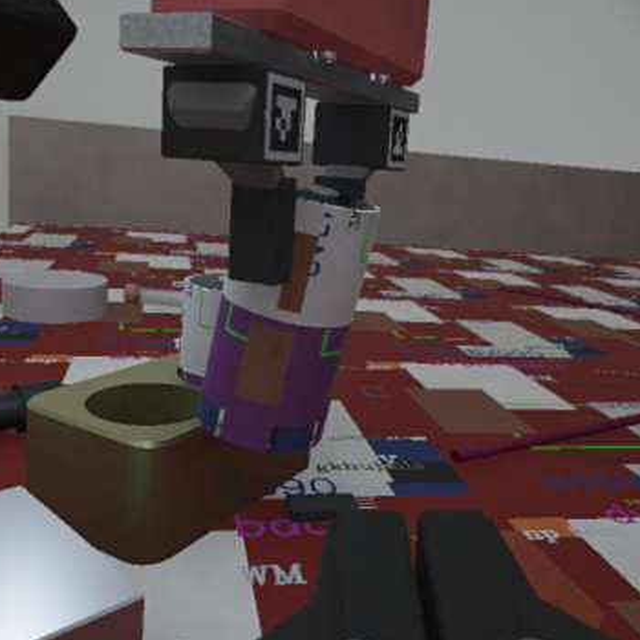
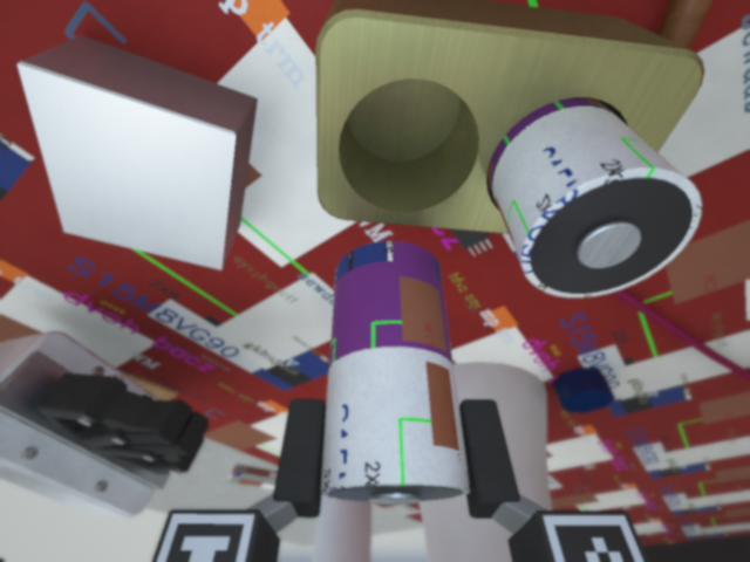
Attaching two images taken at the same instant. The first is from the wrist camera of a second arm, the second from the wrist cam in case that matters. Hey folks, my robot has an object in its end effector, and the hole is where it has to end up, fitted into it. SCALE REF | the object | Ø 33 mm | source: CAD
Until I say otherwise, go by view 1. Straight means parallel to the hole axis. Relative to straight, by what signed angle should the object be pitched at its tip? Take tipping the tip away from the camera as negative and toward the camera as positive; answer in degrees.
+5°
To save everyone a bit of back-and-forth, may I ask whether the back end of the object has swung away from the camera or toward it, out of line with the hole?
Toward
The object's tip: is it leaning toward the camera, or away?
away
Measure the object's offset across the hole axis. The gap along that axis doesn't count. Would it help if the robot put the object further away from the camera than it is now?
Yes
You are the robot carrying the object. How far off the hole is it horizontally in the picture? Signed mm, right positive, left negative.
+30 mm
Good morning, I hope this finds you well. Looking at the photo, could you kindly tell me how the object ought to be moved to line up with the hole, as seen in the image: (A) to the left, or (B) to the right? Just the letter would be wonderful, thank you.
A
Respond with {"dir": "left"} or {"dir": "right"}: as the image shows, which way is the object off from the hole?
{"dir": "right"}
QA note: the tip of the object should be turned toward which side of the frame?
Right
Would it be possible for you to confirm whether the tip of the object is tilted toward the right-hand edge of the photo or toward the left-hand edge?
It is tilted toward the left-hand edge.
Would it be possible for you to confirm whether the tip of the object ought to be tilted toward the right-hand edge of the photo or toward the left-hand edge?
It ought to be tilted toward the right-hand edge.
